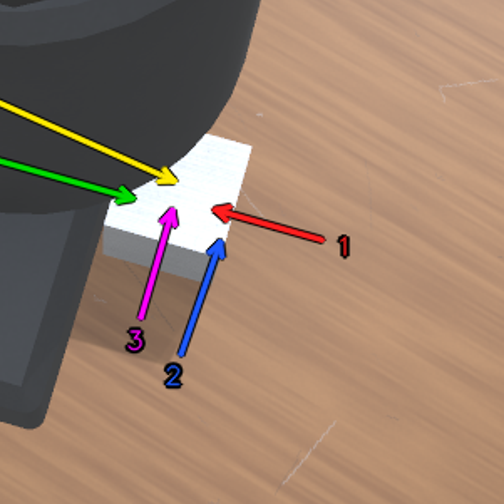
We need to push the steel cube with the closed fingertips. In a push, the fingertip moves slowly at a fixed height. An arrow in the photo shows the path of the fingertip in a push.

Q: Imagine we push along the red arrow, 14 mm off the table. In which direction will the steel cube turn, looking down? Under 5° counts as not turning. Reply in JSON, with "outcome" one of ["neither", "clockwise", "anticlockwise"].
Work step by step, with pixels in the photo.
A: The push goes from (322, 239) to (215, 209).
In the photo, it goes mostly left.
The center of mass is at (175, 201).
The push's line passes through the center of mass.
Pushing left, through the center of mass, slides it with almost no turn.
Answer: {"outcome": "neither"}
